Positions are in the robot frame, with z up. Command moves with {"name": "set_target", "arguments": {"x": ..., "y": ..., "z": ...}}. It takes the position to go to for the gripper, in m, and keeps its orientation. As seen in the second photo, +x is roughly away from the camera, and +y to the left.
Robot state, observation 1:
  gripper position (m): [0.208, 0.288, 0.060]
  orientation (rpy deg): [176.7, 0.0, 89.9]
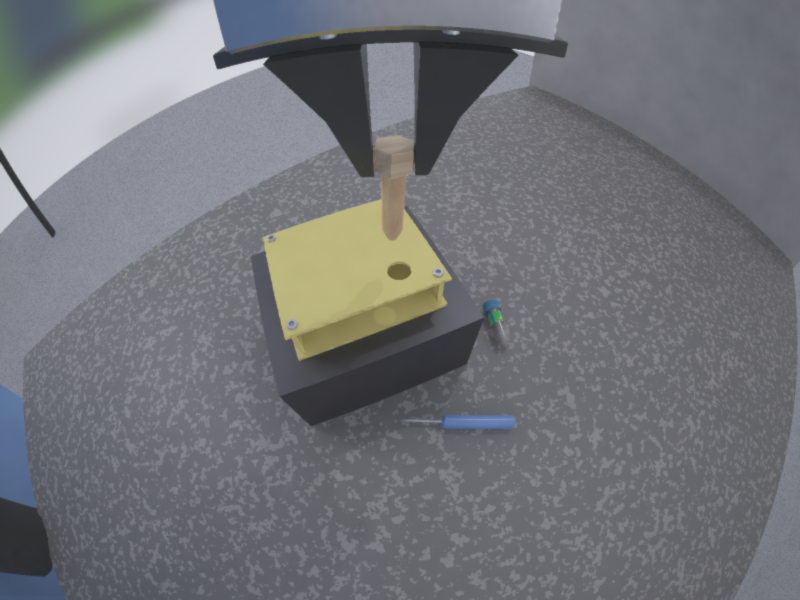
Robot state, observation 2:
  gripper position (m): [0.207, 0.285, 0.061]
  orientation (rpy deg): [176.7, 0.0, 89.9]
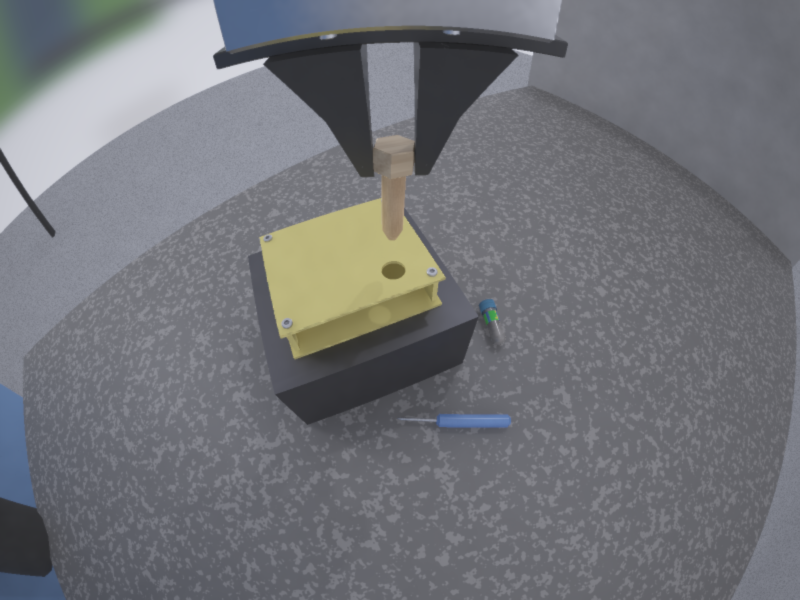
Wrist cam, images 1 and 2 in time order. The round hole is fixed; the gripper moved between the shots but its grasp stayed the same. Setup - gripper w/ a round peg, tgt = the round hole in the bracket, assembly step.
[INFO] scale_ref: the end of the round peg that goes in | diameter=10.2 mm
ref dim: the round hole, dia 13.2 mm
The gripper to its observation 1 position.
{"name": "set_target", "arguments": {"x": 0.208, "y": 0.288, "z": 0.060}}

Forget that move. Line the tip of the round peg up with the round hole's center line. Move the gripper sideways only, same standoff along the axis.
{"name": "set_target", "arguments": {"x": 0.204, "y": 0.285, "z": 0.061}}

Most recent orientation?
[176.7, 0.0, 89.9]

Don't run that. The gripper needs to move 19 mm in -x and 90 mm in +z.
{"name": "set_target", "arguments": {"x": 0.188, "y": 0.285, "z": 0.151}}
